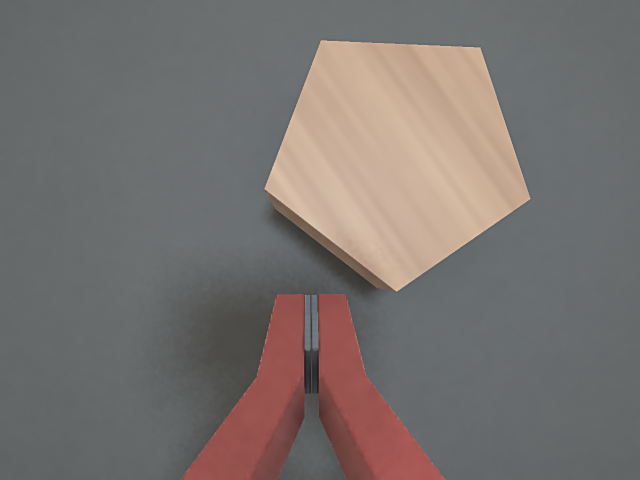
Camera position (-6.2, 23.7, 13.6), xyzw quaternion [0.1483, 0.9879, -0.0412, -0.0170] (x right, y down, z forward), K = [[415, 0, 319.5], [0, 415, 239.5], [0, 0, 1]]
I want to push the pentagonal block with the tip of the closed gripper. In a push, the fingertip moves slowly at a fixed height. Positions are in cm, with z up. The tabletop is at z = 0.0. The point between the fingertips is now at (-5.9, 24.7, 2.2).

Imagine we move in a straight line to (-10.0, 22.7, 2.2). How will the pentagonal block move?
It slides, and turns counterclockwise by about 35° (seen from above).
